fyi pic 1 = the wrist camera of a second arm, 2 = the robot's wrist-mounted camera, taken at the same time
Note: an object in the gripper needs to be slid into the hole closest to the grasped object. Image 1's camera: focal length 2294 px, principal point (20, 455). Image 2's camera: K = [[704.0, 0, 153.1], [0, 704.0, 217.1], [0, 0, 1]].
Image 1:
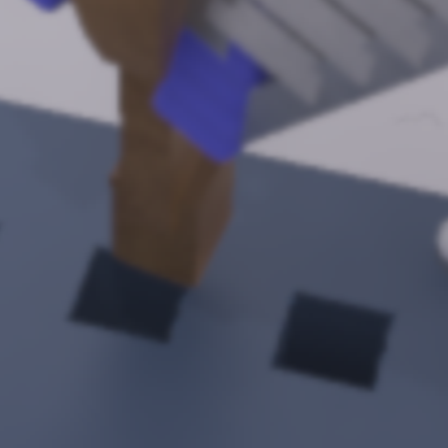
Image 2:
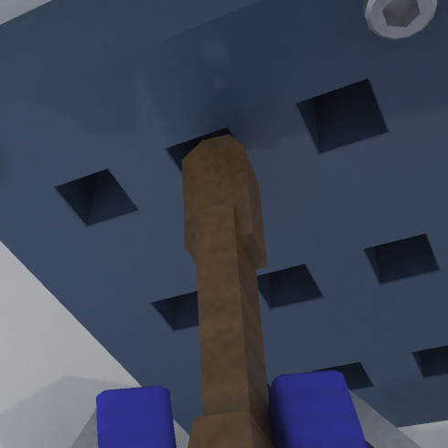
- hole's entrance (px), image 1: (131, 293)
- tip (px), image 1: (172, 261)
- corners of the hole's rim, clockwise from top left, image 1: (96, 245), (193, 267), (167, 342), (68, 319)
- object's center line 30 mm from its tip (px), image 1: (174, 17)
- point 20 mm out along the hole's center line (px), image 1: (139, 103)
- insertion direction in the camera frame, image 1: [0.01, 0.59, 0.81]
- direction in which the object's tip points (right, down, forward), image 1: [0.05, 0.44, 0.89]
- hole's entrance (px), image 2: (210, 162)
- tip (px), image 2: (219, 145)
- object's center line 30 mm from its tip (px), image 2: (238, 411)
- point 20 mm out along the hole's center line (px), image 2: (204, 301)
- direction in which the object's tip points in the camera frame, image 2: [0.00, -0.82, 0.57]
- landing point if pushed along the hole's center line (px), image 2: (219, 138)
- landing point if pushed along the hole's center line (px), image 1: (171, 272)

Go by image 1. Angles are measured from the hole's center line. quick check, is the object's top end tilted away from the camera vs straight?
no

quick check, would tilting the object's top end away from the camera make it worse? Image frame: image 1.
no

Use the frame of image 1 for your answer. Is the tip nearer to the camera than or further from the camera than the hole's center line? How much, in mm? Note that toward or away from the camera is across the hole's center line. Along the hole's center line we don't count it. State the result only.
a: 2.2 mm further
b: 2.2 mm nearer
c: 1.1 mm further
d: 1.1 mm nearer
a

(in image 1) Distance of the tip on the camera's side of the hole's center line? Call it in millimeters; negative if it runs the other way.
-2.2

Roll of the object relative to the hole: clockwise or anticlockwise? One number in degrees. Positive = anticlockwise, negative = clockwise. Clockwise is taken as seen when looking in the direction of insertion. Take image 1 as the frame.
-8.8

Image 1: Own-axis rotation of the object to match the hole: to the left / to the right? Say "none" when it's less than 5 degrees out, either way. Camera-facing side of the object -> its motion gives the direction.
right

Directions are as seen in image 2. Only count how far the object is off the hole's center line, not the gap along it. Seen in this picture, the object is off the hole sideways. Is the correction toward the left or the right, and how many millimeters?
Toward the left, 0.9 mm

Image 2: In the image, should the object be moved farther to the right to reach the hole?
No
